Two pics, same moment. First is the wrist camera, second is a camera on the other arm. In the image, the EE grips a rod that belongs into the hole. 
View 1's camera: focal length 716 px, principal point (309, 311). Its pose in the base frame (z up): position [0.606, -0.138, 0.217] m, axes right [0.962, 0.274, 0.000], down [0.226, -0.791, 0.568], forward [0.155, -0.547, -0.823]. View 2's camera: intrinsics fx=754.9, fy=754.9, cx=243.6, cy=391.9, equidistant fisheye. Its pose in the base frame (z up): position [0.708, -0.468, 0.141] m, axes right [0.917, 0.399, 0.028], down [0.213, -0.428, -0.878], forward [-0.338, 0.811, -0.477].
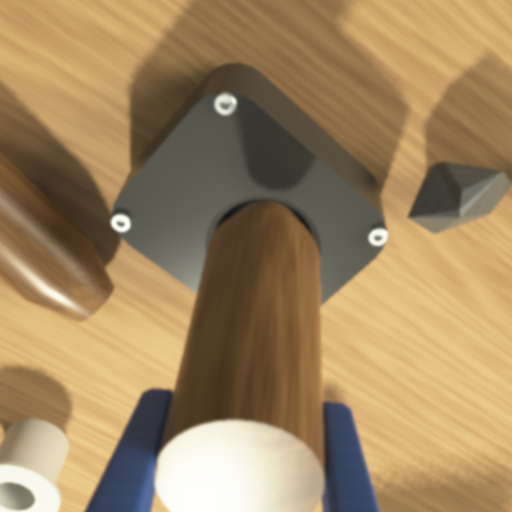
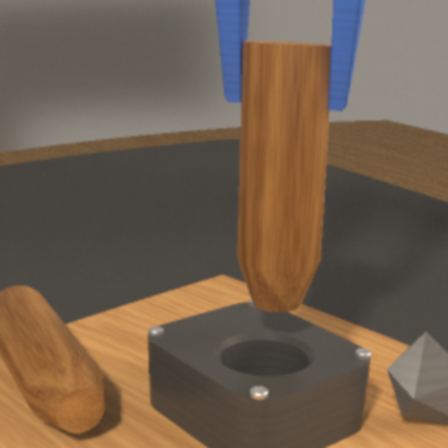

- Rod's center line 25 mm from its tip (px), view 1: (261, 276)
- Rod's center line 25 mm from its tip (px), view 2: (279, 236)
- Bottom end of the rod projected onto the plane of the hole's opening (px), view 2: (274, 337)
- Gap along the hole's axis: 14 mm
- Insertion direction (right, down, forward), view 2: [-0.03, 0.88, 0.48]
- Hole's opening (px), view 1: (263, 248)
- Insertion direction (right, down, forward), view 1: [0.00, -0.57, 0.82]
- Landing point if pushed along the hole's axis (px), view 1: (268, 207)
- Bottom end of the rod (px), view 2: (276, 303)

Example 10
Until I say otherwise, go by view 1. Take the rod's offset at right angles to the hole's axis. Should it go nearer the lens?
No
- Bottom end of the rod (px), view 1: (266, 229)
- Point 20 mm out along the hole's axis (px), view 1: (259, 284)
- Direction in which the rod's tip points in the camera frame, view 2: [-0.03, 0.88, 0.48]
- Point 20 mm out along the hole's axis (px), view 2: (267, 299)
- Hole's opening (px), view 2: (264, 353)

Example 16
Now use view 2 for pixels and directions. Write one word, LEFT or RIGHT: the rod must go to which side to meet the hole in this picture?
LEFT
